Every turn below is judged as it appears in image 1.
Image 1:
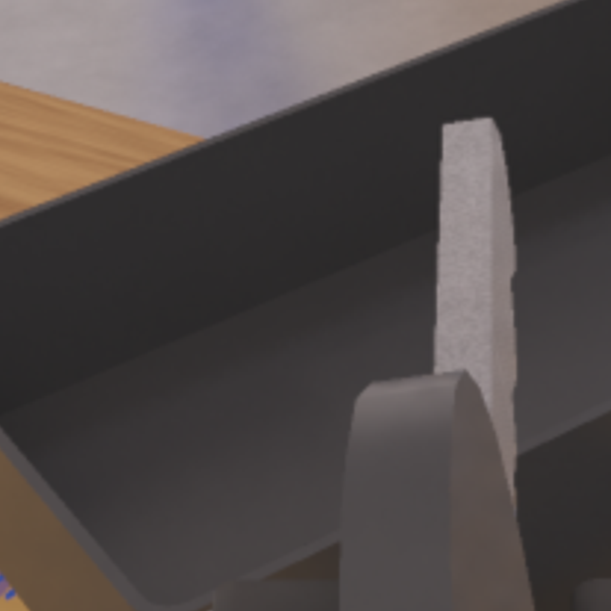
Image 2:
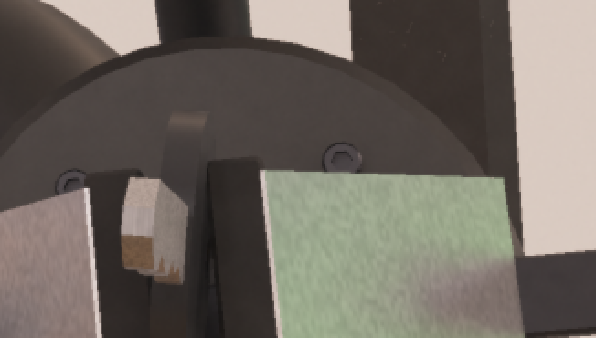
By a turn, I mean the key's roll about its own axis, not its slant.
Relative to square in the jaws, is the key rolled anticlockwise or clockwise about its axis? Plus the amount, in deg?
9.8° anticlockwise
